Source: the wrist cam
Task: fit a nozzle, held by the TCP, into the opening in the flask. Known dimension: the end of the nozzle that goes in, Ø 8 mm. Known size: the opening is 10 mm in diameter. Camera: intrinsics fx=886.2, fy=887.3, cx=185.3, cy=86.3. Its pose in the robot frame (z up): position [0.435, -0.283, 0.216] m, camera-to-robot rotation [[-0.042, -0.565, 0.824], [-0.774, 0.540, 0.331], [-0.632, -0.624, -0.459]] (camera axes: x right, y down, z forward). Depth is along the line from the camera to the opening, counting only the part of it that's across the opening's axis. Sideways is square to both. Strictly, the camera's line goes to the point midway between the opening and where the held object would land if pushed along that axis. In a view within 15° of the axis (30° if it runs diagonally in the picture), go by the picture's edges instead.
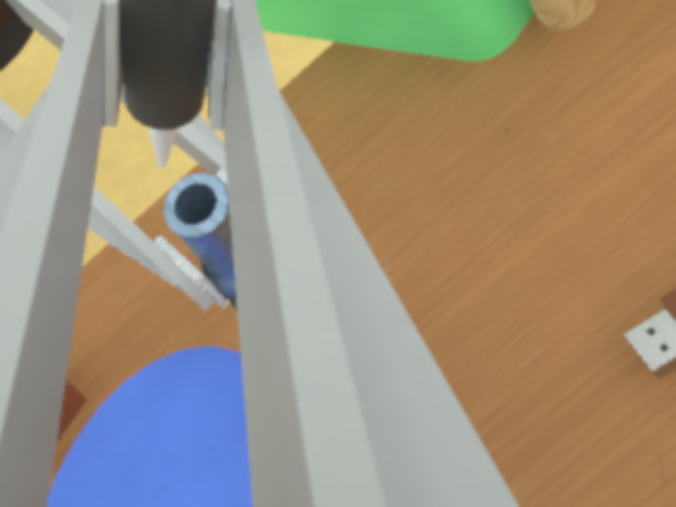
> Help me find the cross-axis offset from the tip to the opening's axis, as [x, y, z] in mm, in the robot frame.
[0.1, 0.0, 0.0]

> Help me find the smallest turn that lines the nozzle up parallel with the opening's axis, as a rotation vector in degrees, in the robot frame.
[-21, 5, -7]

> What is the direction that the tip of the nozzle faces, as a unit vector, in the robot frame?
[0.36, 0.61, -0.71]

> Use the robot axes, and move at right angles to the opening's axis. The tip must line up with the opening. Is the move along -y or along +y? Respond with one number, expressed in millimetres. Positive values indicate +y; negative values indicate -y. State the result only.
0.0

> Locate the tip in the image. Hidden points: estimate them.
(161, 164)

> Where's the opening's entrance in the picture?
(195, 203)

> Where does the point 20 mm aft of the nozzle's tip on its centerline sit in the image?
(163, 110)

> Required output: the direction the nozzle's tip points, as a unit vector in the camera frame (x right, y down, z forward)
[-0.04, 0.56, 0.82]

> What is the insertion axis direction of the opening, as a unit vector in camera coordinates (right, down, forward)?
[0.36, 0.51, 0.78]

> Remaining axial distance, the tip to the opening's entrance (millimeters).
19.2 mm

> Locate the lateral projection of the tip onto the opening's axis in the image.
(161, 164)

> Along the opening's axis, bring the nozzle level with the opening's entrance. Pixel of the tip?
(195, 204)

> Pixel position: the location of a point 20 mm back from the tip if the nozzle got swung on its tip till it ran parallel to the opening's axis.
(120, 116)
